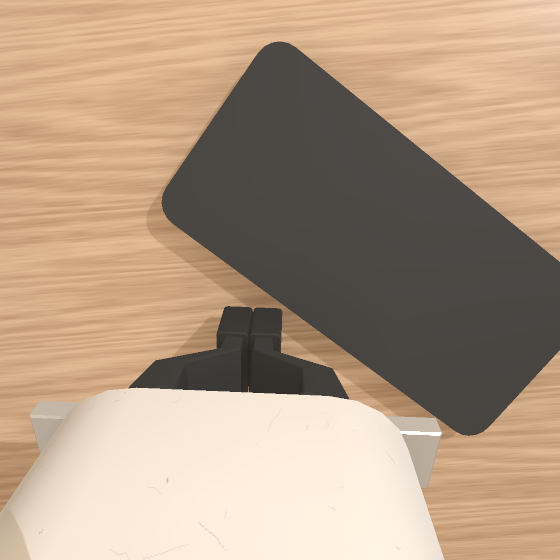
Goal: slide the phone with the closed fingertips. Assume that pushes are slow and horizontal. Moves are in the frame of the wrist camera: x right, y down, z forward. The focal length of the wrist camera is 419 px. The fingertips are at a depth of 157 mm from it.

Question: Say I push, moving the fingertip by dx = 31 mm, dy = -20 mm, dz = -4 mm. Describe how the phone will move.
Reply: It slides along with almost no turn.

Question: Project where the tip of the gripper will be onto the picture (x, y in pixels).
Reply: [338, 281]

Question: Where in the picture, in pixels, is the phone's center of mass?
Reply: [379, 253]

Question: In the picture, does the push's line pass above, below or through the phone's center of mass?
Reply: Through it
